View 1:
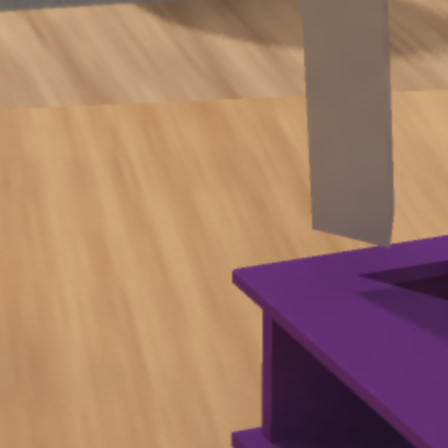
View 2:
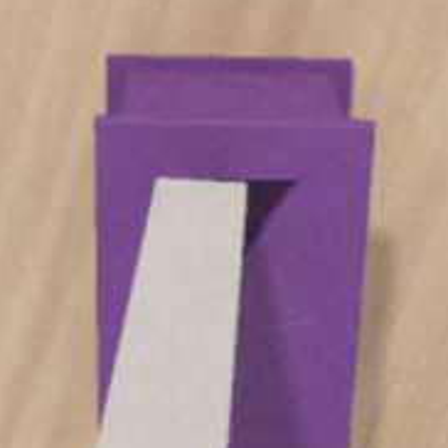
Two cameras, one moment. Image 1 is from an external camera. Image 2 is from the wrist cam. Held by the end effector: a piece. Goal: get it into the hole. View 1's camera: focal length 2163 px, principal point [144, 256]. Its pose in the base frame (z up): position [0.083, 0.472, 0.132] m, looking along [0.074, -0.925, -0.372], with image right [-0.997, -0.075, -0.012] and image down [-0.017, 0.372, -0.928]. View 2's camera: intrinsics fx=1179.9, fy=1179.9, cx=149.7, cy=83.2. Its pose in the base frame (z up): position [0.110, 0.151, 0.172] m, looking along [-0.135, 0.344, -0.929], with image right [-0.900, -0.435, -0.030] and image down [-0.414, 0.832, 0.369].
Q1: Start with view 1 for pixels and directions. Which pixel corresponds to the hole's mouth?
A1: [421, 278]
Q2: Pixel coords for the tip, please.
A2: [365, 228]
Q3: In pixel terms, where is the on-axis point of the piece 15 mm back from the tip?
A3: [361, 119]
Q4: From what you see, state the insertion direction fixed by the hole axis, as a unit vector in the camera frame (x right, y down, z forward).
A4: [0.01, 0.93, 0.37]
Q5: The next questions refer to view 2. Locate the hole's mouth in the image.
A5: [245, 206]
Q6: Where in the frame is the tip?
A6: [201, 203]
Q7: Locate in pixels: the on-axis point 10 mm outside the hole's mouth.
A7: [249, 242]
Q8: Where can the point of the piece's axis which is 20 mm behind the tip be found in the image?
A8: [189, 286]
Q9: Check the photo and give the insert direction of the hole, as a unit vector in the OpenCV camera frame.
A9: [0.03, -0.37, 0.93]
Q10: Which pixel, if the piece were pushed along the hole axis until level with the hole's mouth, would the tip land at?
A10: [200, 181]
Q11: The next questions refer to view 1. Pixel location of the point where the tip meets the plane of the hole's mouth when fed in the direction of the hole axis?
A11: [364, 275]
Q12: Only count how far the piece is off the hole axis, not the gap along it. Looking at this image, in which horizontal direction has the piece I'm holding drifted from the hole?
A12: To the left.
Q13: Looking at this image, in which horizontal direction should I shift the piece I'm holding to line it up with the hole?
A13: To the right.
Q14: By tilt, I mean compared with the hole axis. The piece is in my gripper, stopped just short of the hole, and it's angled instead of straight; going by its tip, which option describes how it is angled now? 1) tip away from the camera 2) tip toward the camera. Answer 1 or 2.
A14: 1
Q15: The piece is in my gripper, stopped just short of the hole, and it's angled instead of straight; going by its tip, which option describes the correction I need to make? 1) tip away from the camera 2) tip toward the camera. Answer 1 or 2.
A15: 2
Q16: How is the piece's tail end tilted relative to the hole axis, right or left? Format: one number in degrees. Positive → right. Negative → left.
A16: -3
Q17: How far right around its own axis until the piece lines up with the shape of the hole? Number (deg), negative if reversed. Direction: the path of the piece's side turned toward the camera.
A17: 0
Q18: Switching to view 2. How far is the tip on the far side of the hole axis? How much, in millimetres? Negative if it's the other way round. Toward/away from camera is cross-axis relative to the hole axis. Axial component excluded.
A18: -4.2
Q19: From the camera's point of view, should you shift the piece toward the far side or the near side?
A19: The far side
